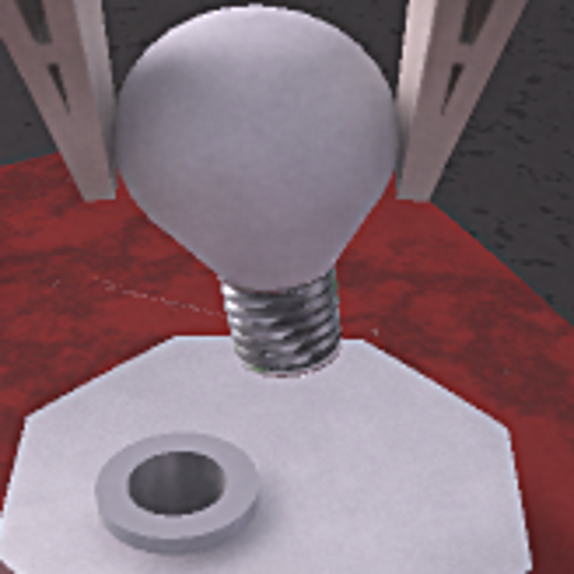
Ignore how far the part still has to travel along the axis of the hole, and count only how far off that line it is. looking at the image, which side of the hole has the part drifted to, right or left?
right

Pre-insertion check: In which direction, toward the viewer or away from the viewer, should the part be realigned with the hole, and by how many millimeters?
Away from the viewer, 1.4 mm

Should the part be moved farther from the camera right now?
Yes

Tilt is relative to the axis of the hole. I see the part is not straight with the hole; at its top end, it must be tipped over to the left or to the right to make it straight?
It must be tipped to the right.

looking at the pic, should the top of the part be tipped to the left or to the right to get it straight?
right

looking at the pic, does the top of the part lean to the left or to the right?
left
